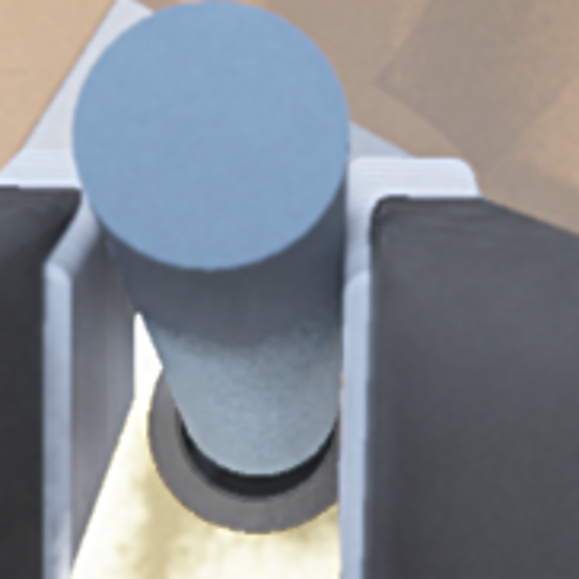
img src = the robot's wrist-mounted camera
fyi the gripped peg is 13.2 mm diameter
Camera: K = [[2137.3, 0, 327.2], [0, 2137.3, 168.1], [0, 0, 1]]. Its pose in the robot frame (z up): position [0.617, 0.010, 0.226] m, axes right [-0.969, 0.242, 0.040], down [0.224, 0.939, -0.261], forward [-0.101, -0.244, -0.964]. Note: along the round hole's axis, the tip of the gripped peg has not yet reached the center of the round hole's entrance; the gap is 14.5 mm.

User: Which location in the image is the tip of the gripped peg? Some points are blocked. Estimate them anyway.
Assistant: (259, 394)

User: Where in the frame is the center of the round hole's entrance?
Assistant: (258, 419)

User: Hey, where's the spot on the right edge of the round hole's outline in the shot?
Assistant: (335, 419)

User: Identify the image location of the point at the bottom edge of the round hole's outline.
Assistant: (257, 497)

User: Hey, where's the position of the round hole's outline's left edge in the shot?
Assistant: (180, 419)

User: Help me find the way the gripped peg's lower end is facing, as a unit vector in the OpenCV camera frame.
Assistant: [0.00, 0.26, 0.97]

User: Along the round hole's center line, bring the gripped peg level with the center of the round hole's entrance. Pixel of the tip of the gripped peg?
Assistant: (258, 420)

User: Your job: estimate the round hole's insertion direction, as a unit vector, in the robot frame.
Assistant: [0.00, 0.00, -1.00]

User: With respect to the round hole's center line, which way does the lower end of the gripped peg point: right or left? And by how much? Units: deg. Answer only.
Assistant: 2 degrees right

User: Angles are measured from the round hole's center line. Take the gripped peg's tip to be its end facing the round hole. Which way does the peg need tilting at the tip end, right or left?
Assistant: Left
